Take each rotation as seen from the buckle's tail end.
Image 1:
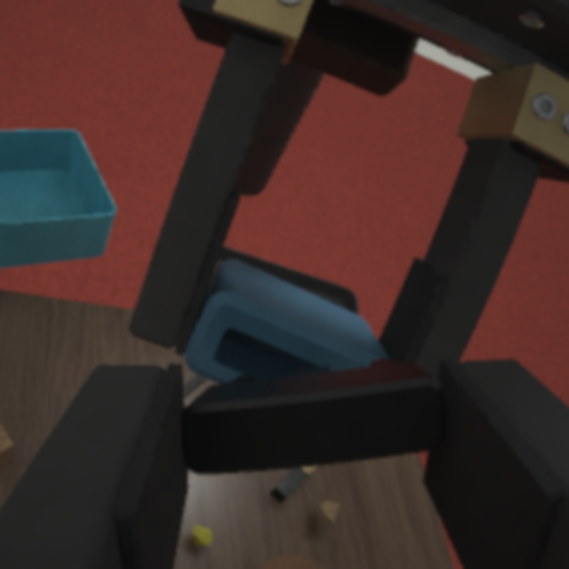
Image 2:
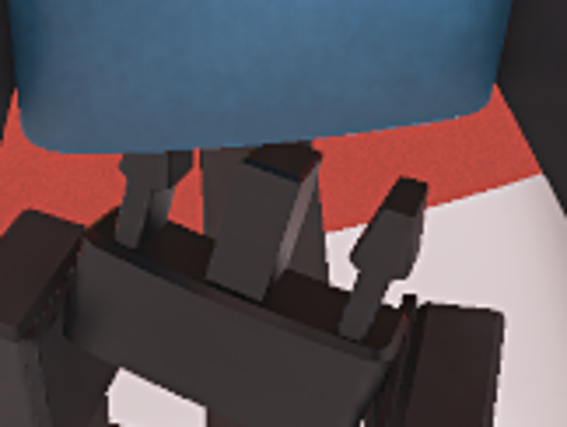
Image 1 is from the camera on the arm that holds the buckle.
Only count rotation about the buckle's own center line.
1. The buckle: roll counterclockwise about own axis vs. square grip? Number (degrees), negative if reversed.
+7.2
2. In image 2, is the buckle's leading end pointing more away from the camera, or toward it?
Toward
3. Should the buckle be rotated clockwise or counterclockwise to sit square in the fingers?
Clockwise
